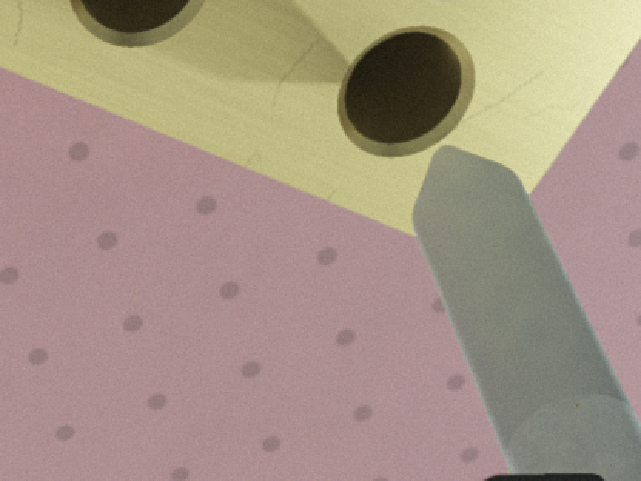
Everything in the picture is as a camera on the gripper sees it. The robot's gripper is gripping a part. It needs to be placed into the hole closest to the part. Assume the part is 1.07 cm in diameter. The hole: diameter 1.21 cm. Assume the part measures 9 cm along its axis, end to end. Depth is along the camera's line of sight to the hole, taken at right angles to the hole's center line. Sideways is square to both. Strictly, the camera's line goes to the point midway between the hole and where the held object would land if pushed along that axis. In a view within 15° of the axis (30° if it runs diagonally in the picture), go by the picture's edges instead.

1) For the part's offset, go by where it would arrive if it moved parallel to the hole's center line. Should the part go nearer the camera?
Yes
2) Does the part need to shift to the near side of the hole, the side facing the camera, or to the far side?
near
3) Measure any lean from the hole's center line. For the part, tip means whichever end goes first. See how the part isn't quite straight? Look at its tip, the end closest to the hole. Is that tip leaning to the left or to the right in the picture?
Right
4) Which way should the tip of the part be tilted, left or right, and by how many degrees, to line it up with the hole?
Left, 7 degrees
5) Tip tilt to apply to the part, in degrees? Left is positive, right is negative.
+7°
